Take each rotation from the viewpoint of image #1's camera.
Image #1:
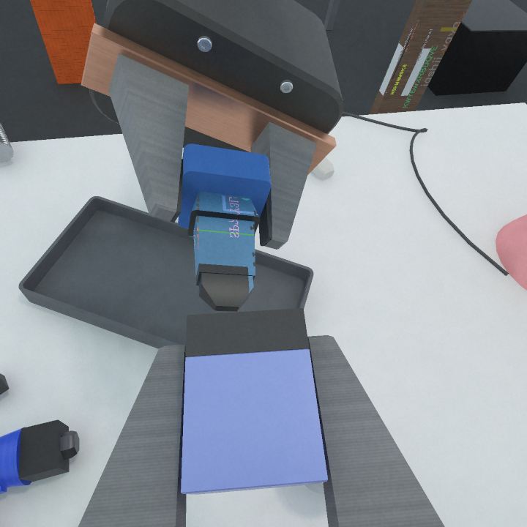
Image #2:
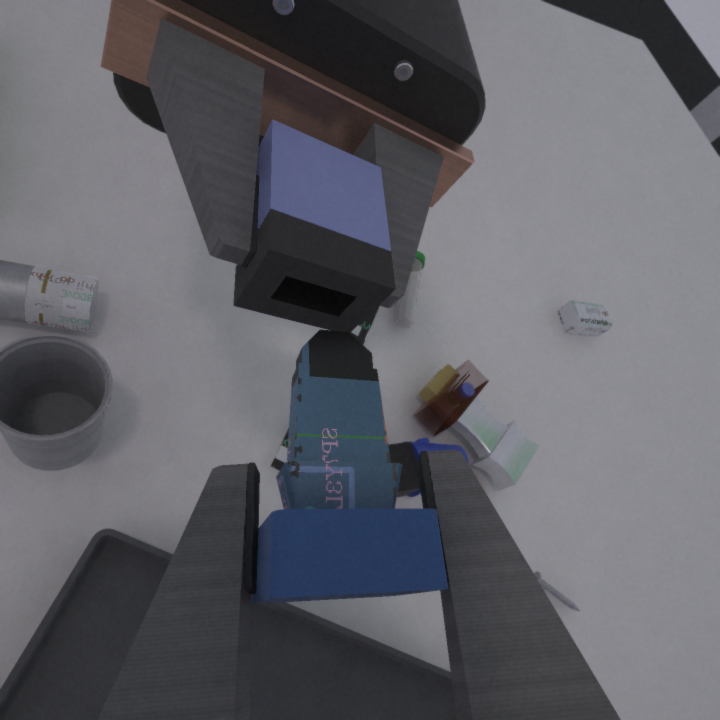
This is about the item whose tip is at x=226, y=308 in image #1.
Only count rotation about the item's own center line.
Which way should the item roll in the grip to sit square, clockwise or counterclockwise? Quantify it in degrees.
clockwise, 15.8°
